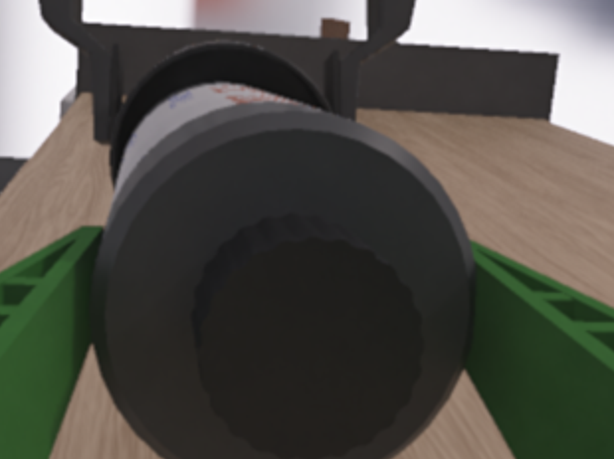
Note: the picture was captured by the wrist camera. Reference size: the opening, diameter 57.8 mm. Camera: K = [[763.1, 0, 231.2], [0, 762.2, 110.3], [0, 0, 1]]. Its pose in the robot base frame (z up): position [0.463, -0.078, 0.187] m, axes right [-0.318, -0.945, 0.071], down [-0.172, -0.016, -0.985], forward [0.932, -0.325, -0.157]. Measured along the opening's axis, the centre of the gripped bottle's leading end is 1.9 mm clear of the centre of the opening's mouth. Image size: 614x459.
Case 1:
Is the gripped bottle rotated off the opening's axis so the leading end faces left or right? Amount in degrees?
4 degrees left
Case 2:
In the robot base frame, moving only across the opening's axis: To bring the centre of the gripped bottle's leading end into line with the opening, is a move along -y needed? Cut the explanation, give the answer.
yes
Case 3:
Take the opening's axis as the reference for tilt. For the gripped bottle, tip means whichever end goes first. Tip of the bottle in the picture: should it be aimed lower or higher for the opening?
higher
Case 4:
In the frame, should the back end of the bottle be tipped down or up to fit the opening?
down
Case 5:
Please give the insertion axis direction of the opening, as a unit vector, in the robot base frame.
[0.96, -0.29, -0.05]
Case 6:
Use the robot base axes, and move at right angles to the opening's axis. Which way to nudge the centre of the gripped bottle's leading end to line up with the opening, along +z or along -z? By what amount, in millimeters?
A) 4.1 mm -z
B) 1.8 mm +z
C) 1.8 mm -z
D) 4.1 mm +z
D
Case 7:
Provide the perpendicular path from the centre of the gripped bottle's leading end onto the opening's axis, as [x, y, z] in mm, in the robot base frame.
[-0.4, -2.1, 4.1]
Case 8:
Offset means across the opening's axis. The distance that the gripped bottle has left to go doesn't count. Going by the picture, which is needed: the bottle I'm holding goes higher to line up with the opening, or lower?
higher
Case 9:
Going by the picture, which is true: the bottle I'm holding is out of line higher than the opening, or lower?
lower
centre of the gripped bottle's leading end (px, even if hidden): (216,175)
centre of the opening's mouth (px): (225,159)
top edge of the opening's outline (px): (225,48)
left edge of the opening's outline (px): (114,159)
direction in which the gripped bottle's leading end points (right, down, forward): [-0.10, -0.07, 0.99]
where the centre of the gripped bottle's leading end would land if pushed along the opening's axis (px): (216,174)
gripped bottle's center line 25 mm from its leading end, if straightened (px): (218,196)
